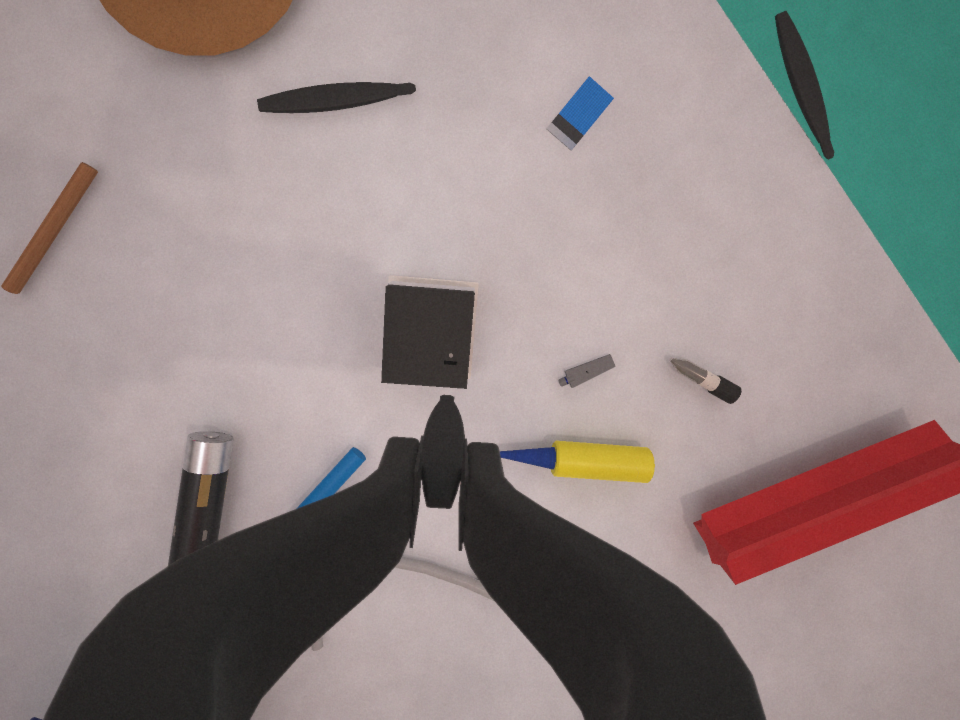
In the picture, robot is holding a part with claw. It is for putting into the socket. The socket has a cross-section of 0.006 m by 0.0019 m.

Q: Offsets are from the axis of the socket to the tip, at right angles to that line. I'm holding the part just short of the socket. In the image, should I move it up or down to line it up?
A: up
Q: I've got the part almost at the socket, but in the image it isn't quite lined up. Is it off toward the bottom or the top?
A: bottom
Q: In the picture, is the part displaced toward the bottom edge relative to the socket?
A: Yes
